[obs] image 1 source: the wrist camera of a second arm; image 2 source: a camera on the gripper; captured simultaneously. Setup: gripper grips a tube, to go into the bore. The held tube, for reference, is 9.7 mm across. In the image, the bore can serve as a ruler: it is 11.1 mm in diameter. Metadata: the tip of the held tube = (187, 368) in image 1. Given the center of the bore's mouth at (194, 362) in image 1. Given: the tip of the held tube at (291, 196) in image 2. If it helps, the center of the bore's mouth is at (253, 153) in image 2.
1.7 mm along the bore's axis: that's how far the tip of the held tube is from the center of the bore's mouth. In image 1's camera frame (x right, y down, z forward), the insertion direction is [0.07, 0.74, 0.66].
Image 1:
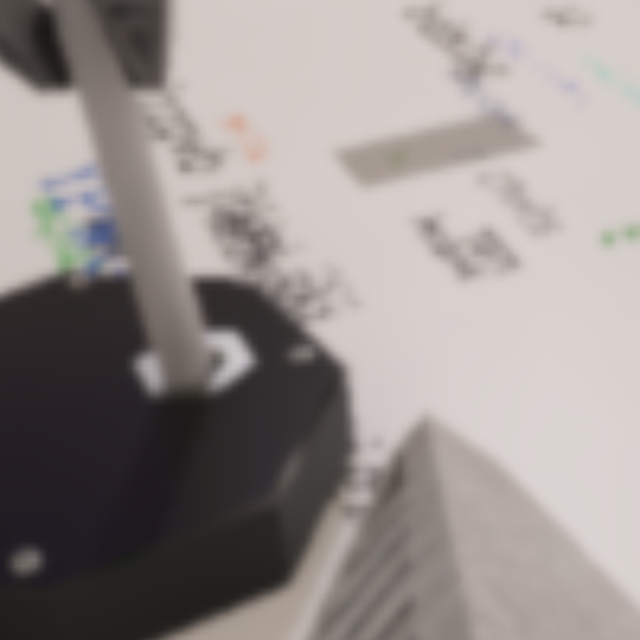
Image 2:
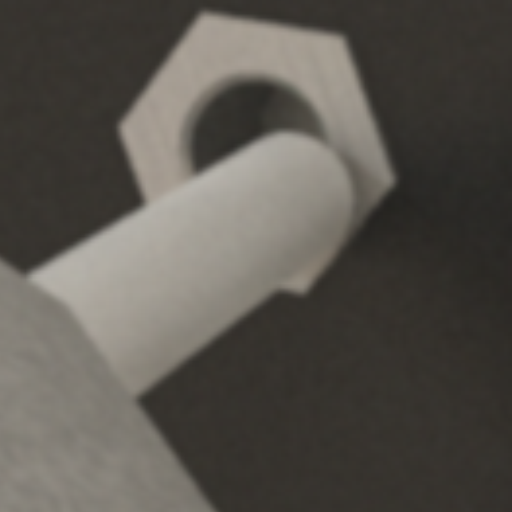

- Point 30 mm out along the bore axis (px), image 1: (169, 219)
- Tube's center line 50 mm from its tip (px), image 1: (118, 131)
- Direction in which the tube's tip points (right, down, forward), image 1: [0.14, 0.69, 0.71]
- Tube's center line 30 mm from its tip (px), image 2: (140, 298)
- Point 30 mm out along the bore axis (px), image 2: (87, 200)
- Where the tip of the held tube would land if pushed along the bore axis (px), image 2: (298, 194)
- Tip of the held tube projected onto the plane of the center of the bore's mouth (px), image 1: (188, 376)
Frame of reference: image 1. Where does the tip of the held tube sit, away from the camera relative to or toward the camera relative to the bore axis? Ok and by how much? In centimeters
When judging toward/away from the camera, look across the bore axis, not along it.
Toward, 0.45 cm
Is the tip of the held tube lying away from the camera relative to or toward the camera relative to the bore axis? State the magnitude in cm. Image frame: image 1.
Toward, 0.45 cm
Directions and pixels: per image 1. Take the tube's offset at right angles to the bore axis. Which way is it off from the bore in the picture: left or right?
Left
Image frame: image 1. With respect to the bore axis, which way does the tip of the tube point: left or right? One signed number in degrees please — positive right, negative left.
5
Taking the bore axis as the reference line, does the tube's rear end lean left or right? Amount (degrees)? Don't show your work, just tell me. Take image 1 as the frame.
Left, 5°
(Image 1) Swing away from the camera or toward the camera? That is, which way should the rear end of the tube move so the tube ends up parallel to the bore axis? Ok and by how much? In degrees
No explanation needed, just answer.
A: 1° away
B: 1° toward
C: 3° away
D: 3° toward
C
